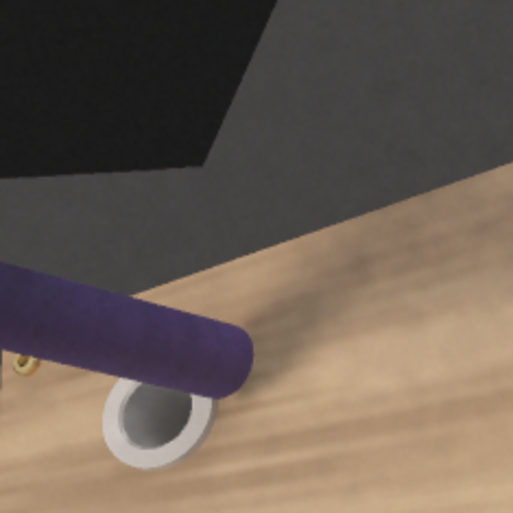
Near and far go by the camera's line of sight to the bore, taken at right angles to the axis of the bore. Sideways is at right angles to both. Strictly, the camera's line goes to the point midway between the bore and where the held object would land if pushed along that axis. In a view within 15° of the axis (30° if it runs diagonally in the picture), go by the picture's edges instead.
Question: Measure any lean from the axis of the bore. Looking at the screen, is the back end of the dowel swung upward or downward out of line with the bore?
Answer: downward
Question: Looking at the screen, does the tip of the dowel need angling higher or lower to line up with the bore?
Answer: Lower
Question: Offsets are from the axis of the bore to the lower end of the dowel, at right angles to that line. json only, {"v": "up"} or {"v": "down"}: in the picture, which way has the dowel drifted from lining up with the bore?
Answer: {"v": "up"}
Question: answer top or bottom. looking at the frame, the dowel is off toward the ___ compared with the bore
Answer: top
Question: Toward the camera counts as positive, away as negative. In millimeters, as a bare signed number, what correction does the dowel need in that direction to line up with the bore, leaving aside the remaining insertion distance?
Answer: -6
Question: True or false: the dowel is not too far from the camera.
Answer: True
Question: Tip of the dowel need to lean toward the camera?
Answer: No
